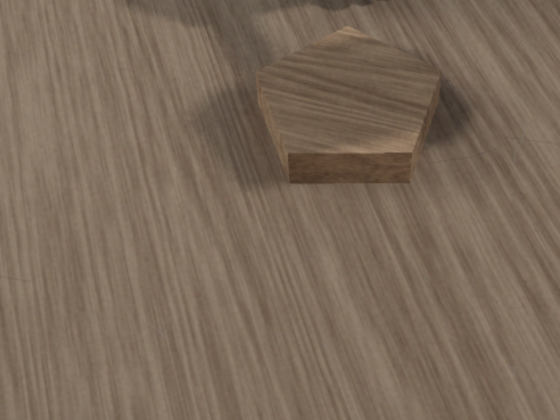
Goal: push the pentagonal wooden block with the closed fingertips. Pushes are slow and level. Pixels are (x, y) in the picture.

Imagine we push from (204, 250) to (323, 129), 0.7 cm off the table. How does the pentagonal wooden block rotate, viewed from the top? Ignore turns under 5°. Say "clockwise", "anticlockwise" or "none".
none
